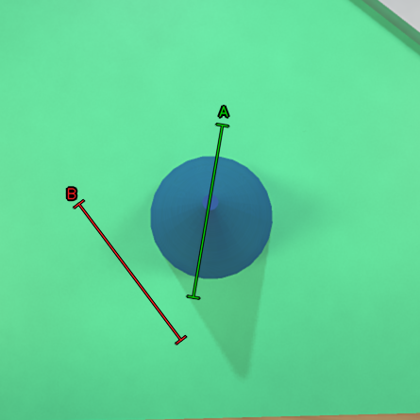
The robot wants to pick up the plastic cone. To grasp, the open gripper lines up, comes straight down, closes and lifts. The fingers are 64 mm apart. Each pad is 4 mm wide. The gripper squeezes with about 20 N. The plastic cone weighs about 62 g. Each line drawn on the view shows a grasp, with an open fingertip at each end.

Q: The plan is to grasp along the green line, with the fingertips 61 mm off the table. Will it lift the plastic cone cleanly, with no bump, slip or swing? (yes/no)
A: yes
